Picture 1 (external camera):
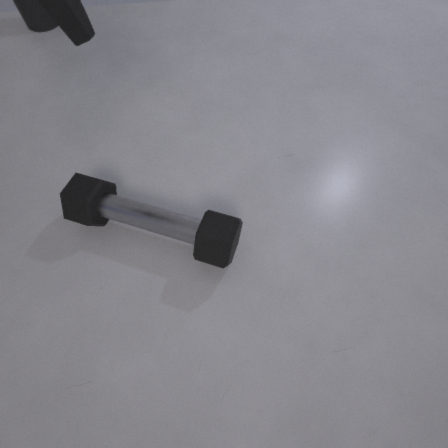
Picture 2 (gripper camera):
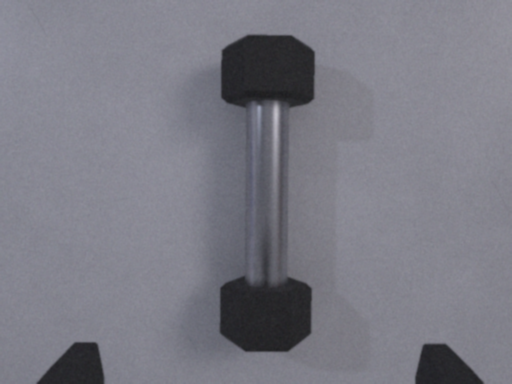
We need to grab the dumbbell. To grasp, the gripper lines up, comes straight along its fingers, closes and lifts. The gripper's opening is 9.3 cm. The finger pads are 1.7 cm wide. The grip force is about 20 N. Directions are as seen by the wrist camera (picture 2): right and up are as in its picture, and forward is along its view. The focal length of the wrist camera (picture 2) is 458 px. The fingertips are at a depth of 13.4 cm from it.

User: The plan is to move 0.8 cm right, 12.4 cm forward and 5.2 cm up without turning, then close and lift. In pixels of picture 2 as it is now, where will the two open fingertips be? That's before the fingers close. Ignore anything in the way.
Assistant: [189, 186] and [354, 187]

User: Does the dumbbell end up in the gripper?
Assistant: Yes
